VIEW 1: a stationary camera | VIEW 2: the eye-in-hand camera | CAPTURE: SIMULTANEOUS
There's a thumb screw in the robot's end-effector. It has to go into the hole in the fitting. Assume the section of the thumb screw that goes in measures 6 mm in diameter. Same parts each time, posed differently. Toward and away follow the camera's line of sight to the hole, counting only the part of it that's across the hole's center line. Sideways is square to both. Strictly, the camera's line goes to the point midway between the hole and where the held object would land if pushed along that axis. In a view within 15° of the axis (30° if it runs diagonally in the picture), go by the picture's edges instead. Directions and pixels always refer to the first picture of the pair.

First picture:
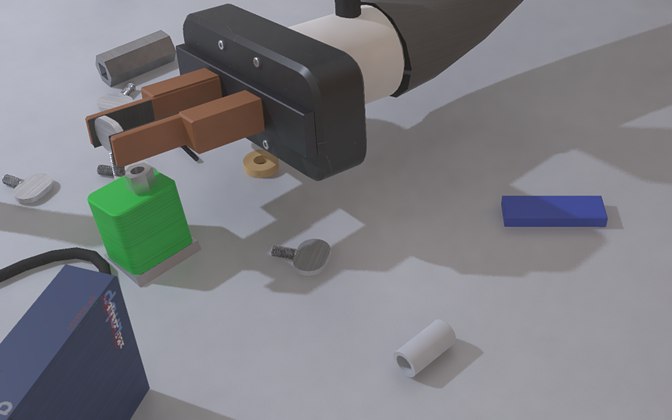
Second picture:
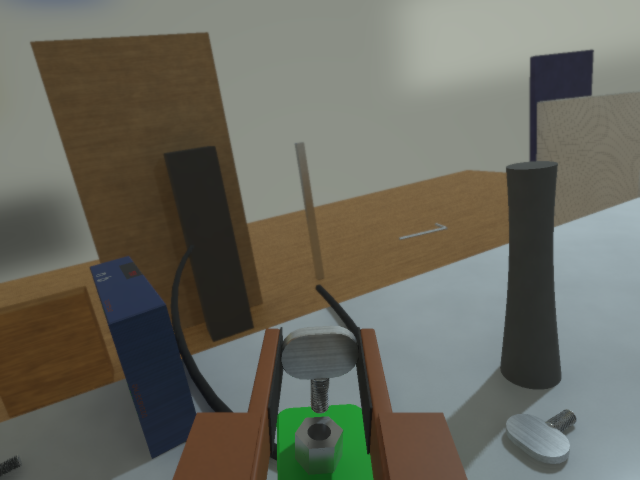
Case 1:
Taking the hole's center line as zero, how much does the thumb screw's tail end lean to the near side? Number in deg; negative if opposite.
-1
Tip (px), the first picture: (119, 174)
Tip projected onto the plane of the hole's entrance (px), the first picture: (120, 177)

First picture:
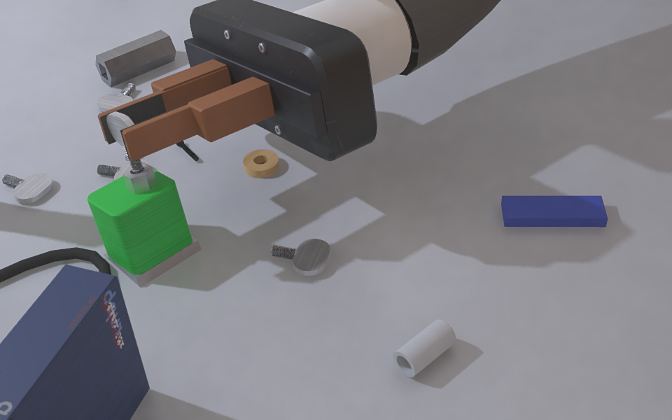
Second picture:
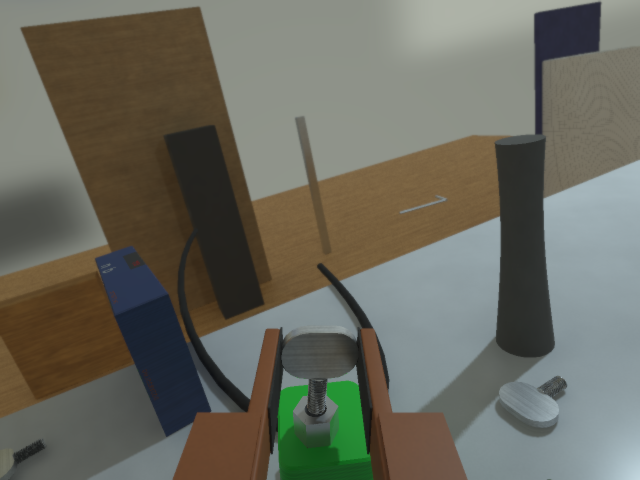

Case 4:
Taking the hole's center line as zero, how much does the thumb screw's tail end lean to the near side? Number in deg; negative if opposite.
-5
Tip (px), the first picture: (137, 168)
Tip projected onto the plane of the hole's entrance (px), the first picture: (137, 169)
